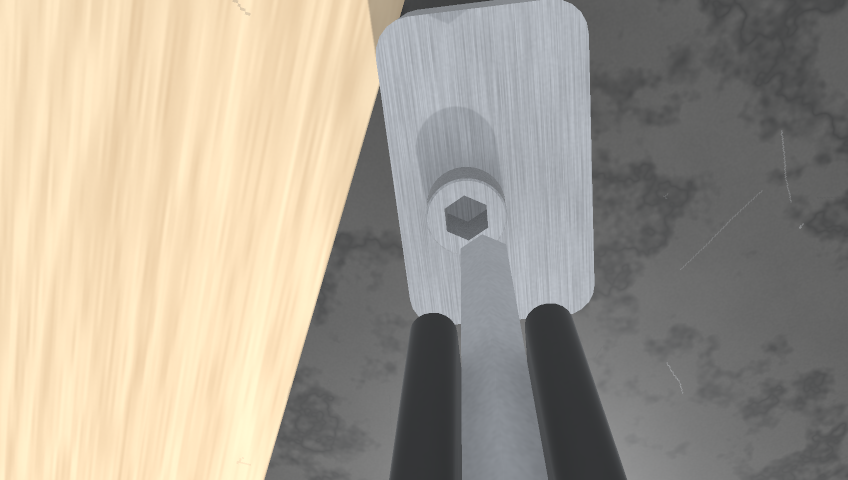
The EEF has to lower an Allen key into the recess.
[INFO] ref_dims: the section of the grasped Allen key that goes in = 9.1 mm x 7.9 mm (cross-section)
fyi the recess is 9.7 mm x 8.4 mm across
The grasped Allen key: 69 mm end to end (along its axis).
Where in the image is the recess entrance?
(466, 218)
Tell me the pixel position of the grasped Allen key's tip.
(484, 257)
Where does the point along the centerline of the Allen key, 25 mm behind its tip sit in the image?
(490, 328)
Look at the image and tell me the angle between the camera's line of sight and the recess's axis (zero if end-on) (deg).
20
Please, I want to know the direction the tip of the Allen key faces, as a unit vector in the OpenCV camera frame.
[0.05, -0.37, 0.93]
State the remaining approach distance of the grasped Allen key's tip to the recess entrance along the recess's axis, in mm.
17.8 mm
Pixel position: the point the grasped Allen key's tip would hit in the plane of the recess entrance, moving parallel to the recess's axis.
(481, 221)
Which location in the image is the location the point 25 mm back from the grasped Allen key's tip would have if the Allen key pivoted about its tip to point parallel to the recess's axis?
(490, 328)
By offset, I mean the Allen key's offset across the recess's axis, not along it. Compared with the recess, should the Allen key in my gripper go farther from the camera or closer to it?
It should go closer to the camera.
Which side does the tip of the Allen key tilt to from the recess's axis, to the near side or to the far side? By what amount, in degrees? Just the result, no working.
0°
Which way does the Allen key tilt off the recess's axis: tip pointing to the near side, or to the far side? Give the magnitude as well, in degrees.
0°
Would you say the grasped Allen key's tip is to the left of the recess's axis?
no
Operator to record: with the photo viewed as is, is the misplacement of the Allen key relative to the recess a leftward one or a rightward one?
Rightward
